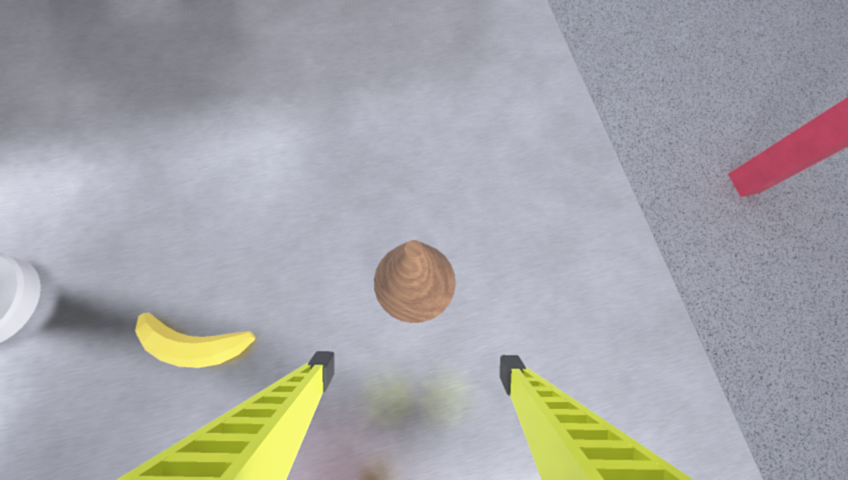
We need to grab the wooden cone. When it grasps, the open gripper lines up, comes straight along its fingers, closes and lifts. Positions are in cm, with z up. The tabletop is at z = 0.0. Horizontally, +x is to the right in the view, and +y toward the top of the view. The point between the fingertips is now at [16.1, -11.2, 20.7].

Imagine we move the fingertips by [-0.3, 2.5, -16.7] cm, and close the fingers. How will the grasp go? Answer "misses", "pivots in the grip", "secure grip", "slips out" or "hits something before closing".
misses

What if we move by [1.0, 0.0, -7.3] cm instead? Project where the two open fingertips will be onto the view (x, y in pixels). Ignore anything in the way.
[376, 366] and [492, 368]

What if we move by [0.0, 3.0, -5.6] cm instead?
[357, 311] and [477, 313]
